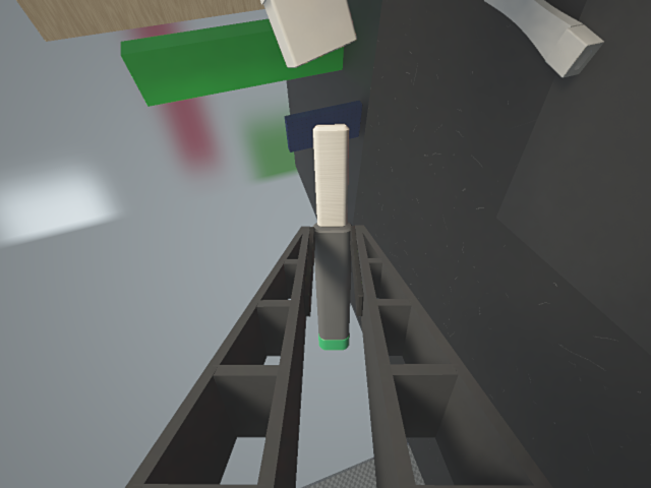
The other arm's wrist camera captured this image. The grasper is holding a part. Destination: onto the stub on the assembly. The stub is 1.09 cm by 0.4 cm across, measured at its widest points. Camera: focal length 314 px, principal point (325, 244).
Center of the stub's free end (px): (331, 125)
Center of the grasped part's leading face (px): (321, 54)
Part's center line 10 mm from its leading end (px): (308, 15)
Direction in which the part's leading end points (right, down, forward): [0.34, 0.77, 0.54]
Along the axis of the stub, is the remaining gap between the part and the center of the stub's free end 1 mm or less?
No
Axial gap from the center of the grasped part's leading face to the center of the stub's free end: 18 mm
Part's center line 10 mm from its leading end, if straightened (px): (319, 12)
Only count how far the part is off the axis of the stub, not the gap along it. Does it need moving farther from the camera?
No.
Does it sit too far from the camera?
Yes.
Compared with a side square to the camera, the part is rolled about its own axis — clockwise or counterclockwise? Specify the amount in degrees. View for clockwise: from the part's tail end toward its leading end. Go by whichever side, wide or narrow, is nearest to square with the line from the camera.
16 degrees counterclockwise
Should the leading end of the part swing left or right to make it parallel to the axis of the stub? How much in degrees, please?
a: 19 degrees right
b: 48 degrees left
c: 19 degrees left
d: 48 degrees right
c
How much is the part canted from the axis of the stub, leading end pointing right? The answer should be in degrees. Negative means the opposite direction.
19
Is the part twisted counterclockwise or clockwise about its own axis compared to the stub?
Counterclockwise
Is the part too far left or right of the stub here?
left
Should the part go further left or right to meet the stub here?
right
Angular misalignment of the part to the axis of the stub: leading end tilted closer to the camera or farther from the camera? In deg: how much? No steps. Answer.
0 degrees
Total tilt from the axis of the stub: 19 degrees
